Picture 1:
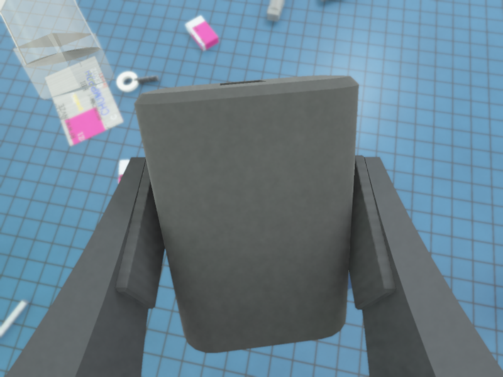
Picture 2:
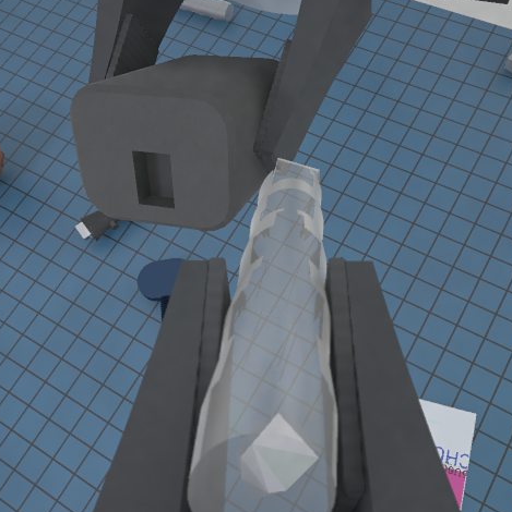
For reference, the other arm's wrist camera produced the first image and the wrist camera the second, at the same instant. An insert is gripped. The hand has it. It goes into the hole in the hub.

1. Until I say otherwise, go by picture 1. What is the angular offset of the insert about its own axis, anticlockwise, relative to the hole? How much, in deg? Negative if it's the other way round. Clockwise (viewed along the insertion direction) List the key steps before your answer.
Across its tip, its midline runs from x=65, y=94 to x=98, y=83
Matched to the hole, that would run from x=62, y=94 to x=101, y=82
So it's rolled about 14° clockwise
Answer: -14
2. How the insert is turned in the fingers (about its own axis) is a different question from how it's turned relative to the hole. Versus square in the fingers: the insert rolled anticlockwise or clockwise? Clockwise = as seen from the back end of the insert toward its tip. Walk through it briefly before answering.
Across its tip, its midline runs from x=65, y=94 to x=98, y=83
Square in the fingers, that would run from x=62, y=95 to x=101, y=82
So it's rolled about 15° clockwise
Answer: clockwise
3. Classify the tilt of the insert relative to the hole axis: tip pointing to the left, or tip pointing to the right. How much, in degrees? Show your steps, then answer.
Tip at x=81, y=88
10 mm back along its center line: x=54, y=35
If it were straight, that would be at x=66, y=33
The difference has a component of 12.4 px to the left
At about 5.82 px/mm, that's 12.4 / 5.82 = 2.1 mm
Its back end leans asin(2.1 / 10) = 12° that way, so its tip points to the right
Answer: right, 12°
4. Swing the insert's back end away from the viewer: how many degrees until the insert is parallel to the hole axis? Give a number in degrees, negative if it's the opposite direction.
0
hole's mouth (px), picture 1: x=241, y=82
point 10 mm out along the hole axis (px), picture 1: x=237, y=30
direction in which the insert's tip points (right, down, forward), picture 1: [0.28, 0.87, 0.41]
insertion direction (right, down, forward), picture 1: [0.08, 0.93, 0.37]
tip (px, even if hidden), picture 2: x=290, y=190
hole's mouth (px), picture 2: x=153, y=180
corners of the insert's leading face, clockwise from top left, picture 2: x=278, y=158, x=317, y=169, x=301, y=220, x=264, y=210
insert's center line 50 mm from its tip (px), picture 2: x=278, y=312
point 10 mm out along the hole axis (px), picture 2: x=132, y=194
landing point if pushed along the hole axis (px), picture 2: x=292, y=188
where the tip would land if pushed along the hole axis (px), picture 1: x=83, y=96
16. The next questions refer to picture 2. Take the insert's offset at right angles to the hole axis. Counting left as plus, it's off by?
-32.6 mm
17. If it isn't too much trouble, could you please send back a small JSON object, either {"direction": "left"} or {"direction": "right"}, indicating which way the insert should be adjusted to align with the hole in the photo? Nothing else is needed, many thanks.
{"direction": "left"}
